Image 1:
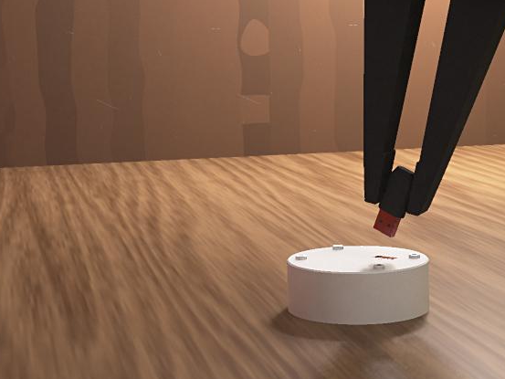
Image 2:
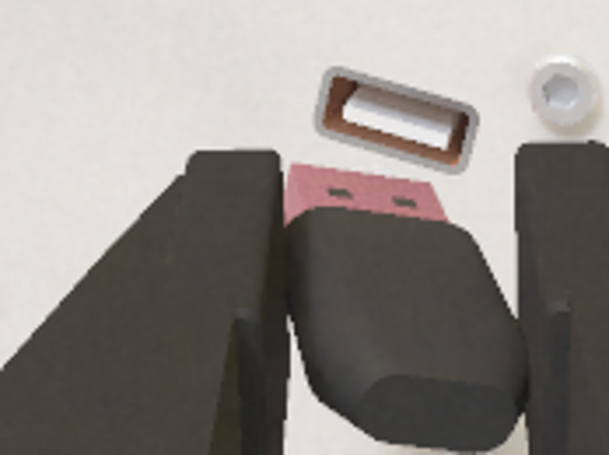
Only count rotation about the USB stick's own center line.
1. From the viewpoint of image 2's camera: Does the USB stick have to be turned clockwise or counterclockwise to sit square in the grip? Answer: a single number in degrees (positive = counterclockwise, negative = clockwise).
+14
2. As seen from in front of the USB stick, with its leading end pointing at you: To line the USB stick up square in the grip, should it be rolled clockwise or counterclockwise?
clockwise
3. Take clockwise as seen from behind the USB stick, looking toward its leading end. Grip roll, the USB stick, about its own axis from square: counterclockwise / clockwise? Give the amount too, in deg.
clockwise, 14 degrees
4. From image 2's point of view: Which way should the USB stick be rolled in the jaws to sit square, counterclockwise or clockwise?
counterclockwise
